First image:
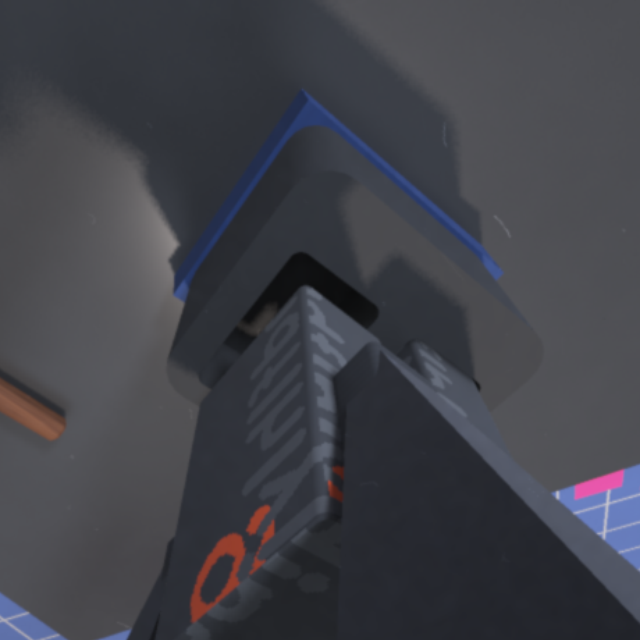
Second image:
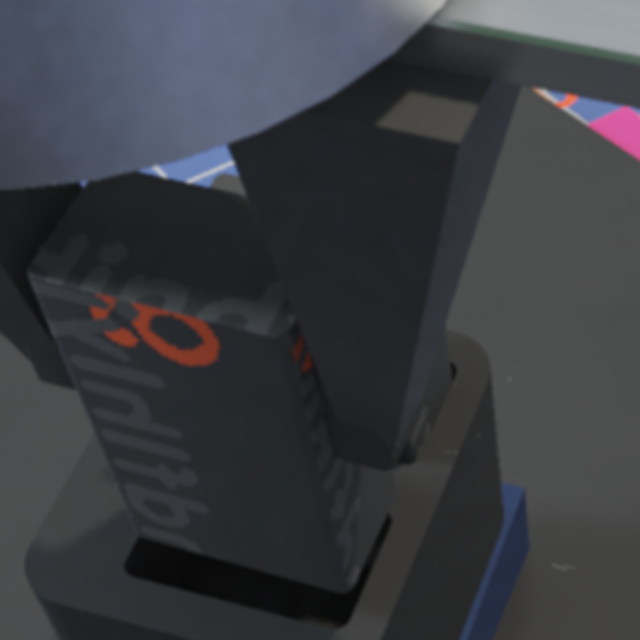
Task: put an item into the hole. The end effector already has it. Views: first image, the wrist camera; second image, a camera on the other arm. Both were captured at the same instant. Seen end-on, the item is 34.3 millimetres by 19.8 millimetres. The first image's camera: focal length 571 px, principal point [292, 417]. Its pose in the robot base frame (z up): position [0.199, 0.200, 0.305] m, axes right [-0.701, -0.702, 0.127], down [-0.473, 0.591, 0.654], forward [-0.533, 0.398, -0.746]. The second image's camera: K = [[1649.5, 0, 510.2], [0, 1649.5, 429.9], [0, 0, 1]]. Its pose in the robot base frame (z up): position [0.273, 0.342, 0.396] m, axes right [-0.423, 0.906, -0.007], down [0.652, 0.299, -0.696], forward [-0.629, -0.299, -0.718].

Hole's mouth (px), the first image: [285, 346]
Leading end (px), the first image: [287, 375]
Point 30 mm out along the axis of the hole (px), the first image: [287, 437]
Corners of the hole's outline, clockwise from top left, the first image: [298, 246], [384, 311], [275, 427], [193, 379]
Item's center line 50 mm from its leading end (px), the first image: [292, 584]
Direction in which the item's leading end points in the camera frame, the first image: [-0.02, -0.59, 0.80]
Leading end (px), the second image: [267, 510]
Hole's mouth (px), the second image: [258, 542]
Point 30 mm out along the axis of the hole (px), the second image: [220, 421]
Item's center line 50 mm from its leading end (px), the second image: [199, 281]
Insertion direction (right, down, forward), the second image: [0.05, 0.60, 0.80]
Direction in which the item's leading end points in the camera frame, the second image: [0.05, 0.60, 0.80]
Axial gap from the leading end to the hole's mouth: 6.9 mm
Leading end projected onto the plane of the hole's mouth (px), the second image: [275, 536]
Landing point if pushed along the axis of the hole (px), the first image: [286, 357]
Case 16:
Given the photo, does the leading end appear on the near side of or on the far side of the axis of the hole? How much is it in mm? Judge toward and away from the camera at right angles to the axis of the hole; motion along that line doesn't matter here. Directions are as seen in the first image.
Far side, 2.6 mm
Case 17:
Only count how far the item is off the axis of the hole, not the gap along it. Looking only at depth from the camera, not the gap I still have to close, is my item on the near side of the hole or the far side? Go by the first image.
It's on the far side.
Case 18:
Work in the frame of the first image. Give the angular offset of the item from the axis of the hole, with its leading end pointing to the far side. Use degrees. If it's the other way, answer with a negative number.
0
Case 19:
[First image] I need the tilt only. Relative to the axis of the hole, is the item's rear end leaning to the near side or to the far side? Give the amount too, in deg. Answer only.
0 degrees
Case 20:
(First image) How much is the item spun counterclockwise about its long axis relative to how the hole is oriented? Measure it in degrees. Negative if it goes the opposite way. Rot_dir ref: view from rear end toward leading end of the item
-1
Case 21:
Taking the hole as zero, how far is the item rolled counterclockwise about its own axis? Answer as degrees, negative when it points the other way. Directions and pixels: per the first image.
-1
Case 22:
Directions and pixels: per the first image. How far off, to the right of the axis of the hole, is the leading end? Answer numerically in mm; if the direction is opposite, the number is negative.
0.2
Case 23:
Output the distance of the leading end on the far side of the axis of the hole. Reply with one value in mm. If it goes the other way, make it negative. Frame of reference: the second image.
0.2
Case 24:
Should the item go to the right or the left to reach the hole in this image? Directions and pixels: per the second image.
The left
